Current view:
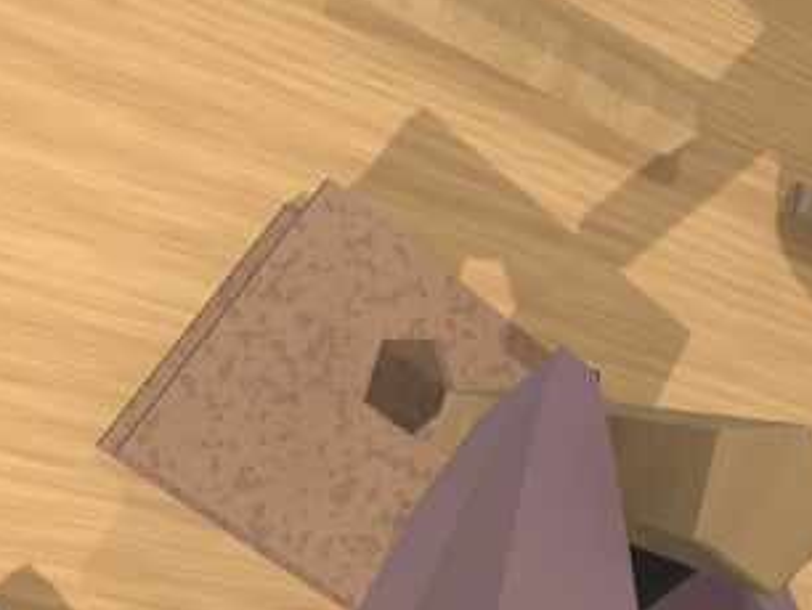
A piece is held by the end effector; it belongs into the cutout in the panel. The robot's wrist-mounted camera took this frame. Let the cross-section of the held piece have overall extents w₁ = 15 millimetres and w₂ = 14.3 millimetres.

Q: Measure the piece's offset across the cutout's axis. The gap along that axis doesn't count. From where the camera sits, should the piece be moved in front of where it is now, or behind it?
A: in front
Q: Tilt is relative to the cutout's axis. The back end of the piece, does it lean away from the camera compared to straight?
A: No
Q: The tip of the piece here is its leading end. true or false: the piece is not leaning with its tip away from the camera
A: false
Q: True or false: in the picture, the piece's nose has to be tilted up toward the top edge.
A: False
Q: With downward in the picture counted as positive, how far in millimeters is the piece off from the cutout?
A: +8 mm
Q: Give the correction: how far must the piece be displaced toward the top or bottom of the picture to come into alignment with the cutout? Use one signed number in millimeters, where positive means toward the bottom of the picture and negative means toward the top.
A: -8 mm
